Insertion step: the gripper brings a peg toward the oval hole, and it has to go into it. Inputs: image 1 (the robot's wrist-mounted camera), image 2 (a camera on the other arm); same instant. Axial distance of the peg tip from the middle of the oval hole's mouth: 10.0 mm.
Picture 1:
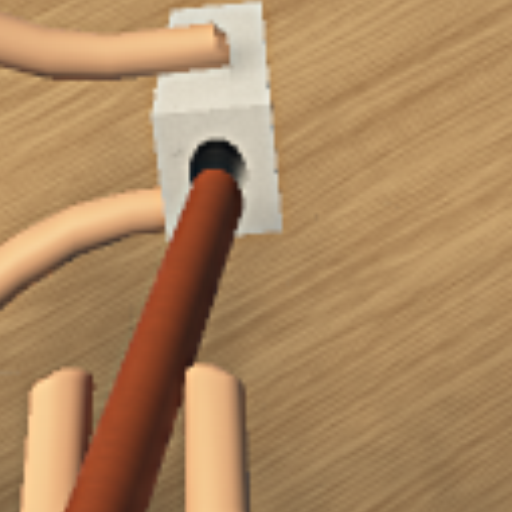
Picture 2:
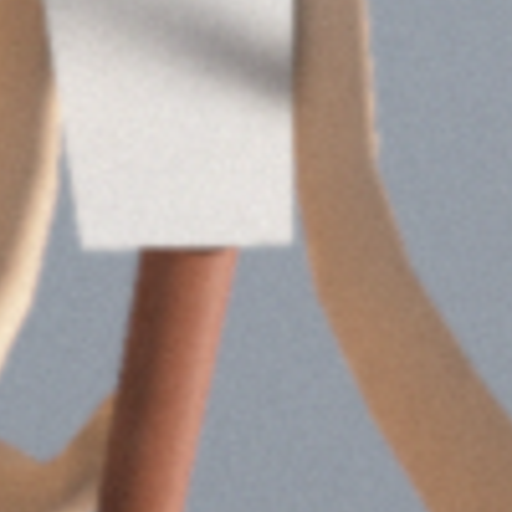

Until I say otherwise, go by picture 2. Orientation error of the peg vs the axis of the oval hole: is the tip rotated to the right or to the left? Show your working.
Tip at (192, 227)
30 mm back along its center line: (154, 425)
If it were straight, that would be at (203, 378)
The difference has a component of 51.5 px to the left
At about 9.26 px/mm, that's 51.5 / 9.26 = 5.6 mm
Its rear end leans asin(5.6 / 30) = 11° that way, so its tip points to the right
Answer: right
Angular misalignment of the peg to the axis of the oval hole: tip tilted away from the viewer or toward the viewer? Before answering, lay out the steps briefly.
Tip at (192, 227)
30 mm back along its center line: (154, 425)
If it were straight, that would be at (203, 378)
The difference has a component of 47.2 px toward the viewer
At about 8.78 px/mm, that's 47.2 / 8.78 = 5.4 mm
Its rear end leans asin(5.4 / 30) = 10° that way, so its tip points away from the viewer
Answer: away
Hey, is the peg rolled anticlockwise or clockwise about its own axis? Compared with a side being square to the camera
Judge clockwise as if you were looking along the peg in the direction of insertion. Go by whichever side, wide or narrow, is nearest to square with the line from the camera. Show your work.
Across its tip, its midline runs from (144, 225) to (240, 229)
Square to the camera, that would run from (145, 218) to (240, 236)
So it's rolled about 11° clockwise
Answer: clockwise
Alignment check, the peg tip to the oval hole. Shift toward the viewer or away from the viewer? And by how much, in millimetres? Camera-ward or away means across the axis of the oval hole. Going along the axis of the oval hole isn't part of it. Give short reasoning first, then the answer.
Picture 2: tip at (192, 227), oval hole at (188, 168)
Picture 1: tip at (217, 200), oval hole at (218, 174)
Let g be the gap along the axis, d the offset away from picture 2's camera, and s the offset to the right in picture 2
s ≈ 0.0 mm
In picture 2 it looks 5.7 mm out along the axis: 0.56 g - 0.83 d = 5.7
In picture 1 it looks 0.0 mm across the axis (right is positive): 1.0 d - 0.06 s = 0.0
Solving: g = 10.2 mm, d = 0.0 mm
Answer: 0.0 mm
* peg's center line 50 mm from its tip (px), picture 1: (125, 457)
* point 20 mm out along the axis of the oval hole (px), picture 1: (216, 228)
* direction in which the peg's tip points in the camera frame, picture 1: [0.16, -0.52, 0.84]
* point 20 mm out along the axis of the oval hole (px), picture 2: (197, 281)
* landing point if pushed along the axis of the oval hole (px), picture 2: (188, 168)
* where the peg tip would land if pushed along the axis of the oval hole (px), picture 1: (217, 174)
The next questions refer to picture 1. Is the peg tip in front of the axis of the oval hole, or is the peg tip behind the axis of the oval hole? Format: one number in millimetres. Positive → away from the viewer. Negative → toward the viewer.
0.0
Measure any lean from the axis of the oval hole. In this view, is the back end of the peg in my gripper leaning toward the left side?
Yes
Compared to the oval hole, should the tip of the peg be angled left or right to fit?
Left.
